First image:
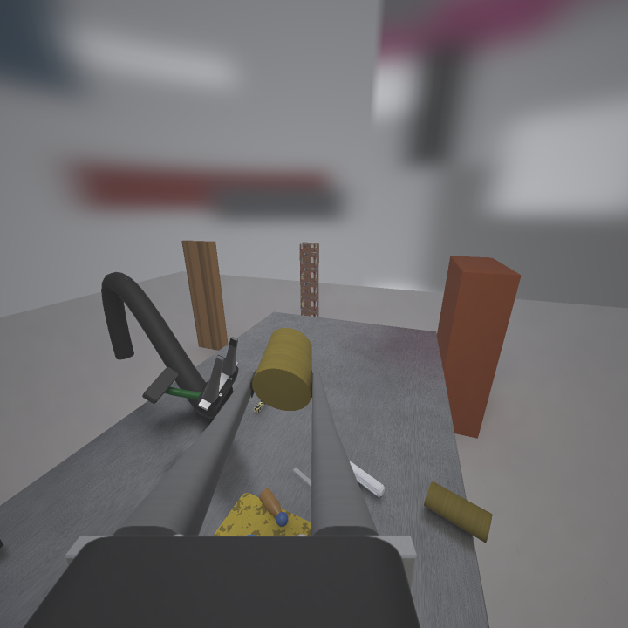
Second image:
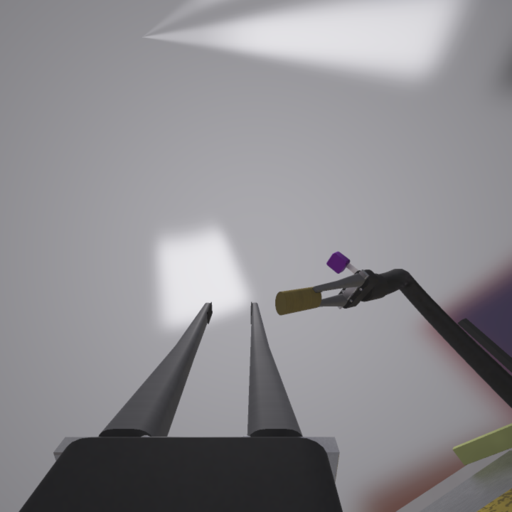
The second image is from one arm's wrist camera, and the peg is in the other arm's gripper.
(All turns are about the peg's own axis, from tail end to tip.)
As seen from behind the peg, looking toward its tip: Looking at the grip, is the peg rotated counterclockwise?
no
